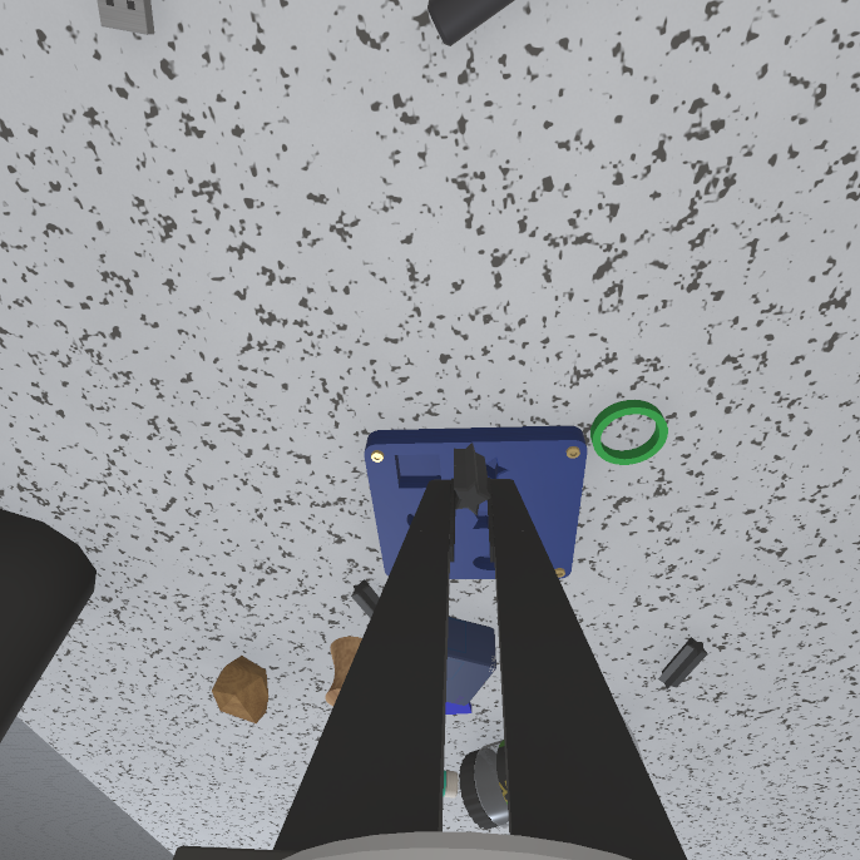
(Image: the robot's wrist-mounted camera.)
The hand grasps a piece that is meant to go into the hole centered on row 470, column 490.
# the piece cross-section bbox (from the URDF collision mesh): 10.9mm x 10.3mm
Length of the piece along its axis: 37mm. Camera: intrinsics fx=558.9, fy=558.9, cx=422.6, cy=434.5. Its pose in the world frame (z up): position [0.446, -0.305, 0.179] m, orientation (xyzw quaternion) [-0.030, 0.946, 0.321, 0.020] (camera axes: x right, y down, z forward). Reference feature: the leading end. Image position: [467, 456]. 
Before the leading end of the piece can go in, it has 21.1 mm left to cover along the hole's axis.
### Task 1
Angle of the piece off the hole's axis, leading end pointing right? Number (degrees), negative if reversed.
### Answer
-2
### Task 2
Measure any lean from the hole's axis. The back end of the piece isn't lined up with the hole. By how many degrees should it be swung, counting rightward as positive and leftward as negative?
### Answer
-2°
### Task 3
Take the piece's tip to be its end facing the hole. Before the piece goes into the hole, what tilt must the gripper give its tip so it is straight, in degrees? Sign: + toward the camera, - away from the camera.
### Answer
+20°
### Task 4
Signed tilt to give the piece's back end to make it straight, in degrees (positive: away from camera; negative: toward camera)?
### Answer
+20°
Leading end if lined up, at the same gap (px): [492, 507]
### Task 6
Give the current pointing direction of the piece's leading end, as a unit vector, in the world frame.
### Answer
[-0.02, 0.35, -0.94]
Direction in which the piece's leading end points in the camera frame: [0.06, -0.29, 0.95]
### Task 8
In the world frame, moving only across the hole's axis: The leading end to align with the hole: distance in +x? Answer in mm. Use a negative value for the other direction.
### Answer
-11.4
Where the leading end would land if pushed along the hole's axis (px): [467, 420]
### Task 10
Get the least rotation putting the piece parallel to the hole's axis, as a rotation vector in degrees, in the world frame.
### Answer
[-20, -1, 0]
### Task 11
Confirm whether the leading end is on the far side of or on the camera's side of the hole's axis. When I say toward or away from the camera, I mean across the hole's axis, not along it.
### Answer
Camera's side
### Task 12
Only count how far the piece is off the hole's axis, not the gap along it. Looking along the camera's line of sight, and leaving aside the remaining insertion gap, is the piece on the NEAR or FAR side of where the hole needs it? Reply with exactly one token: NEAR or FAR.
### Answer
NEAR
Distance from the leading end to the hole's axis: 26.2 mm
